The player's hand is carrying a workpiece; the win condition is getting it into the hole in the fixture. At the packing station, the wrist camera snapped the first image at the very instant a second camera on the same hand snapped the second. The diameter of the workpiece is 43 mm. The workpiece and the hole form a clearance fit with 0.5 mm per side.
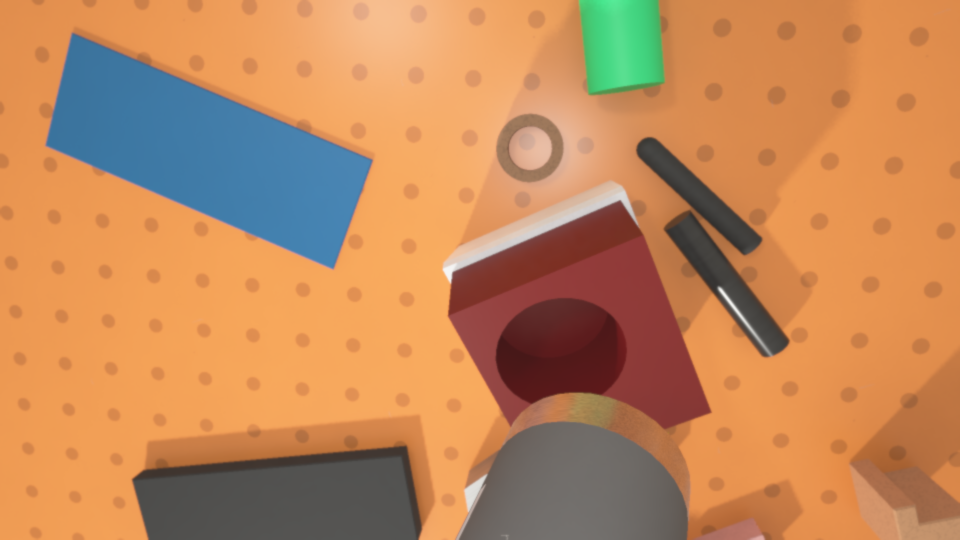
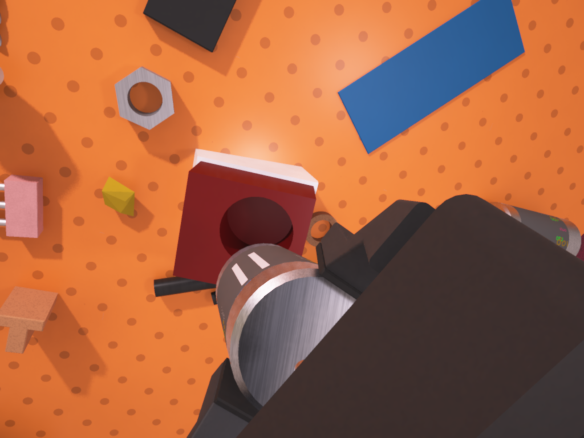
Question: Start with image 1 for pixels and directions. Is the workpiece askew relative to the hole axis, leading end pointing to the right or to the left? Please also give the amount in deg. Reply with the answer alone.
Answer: Right, 20°
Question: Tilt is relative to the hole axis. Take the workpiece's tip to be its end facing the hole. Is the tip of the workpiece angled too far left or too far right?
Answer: Too far right
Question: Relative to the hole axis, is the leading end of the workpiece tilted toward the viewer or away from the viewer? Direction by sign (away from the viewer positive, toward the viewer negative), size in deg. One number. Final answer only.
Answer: 6
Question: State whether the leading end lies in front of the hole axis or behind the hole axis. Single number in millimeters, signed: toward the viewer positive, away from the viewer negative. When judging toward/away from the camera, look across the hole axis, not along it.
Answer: 9.5
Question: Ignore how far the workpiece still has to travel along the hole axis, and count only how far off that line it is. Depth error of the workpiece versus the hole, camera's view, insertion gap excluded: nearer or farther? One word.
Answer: nearer
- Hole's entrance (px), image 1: (561, 355)
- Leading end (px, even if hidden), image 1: (595, 465)
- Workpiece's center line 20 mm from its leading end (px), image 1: (576, 529)
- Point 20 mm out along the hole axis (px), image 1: (569, 392)
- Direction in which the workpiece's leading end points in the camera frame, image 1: [0.35, -0.39, 0.85]
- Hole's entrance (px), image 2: (256, 232)
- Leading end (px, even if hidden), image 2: (262, 289)
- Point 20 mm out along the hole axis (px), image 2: (253, 244)
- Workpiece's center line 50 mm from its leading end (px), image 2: (285, 317)
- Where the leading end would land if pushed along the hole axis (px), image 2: (269, 241)
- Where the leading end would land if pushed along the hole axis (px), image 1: (562, 330)
